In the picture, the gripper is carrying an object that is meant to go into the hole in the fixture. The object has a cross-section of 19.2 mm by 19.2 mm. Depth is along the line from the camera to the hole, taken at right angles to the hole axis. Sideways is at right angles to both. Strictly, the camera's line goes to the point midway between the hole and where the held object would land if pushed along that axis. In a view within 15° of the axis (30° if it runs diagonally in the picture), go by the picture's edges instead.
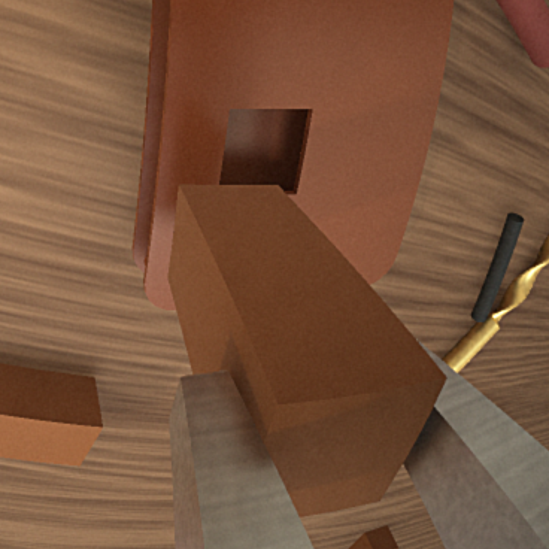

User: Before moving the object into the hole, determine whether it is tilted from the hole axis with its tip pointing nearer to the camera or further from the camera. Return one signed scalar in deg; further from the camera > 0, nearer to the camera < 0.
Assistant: 9

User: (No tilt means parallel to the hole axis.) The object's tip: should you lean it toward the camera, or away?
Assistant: toward

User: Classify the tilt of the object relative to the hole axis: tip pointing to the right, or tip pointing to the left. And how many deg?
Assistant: 1 degree right

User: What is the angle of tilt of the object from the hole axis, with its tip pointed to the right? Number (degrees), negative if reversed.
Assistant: 1

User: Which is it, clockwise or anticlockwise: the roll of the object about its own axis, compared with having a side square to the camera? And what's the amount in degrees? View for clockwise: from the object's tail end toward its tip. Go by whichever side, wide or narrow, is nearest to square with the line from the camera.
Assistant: 34 degrees clockwise
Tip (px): (222, 233)
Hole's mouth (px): (265, 154)
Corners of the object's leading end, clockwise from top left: (178, 184), (277, 185), (261, 276), (167, 277)
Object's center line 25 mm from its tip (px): (261, 304)
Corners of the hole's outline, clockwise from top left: (229, 109), (312, 108), (296, 194), (216, 198)
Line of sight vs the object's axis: 30 degrees
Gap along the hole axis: 13 mm
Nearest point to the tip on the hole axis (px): (294, 180)
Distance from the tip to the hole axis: 17 mm
